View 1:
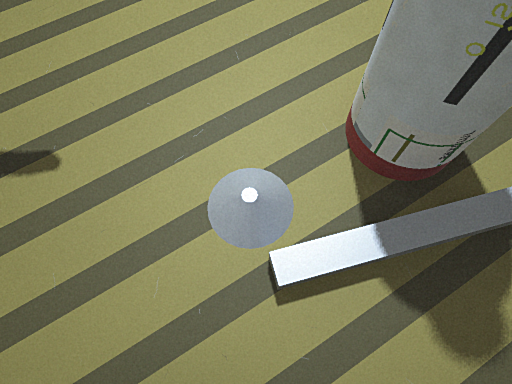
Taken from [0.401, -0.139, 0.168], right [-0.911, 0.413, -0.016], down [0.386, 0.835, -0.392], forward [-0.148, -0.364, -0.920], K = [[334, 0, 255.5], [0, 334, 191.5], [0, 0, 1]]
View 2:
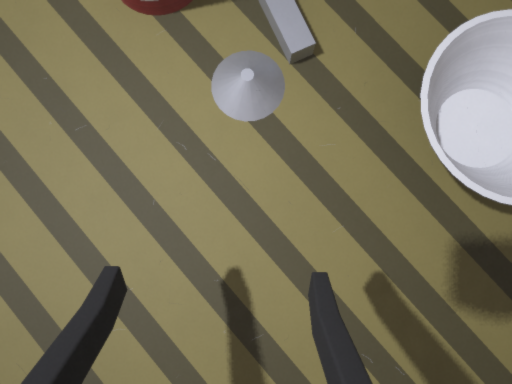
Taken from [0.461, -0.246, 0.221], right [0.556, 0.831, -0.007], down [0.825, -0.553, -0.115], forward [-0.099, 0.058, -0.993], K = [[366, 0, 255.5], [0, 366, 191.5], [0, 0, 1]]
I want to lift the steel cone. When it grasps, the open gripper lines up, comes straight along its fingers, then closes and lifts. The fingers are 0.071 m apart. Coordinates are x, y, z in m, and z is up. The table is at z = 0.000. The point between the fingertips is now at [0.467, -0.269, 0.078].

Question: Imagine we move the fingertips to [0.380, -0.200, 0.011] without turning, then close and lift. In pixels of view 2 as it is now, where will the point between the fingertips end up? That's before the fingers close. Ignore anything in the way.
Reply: [247, 78]

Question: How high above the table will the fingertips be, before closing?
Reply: 0.011 m

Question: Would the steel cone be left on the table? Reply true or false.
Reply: true

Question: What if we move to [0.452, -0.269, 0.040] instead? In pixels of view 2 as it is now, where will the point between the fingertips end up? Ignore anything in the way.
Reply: [209, 245]

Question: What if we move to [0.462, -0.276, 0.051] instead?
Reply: [204, 273]

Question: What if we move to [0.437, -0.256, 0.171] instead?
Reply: [102, 134]

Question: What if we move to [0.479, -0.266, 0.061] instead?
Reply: [241, 296]

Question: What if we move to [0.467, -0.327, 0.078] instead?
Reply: [86, 369]

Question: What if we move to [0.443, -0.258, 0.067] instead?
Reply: [210, 215]

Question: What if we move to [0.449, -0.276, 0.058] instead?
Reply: [185, 249]
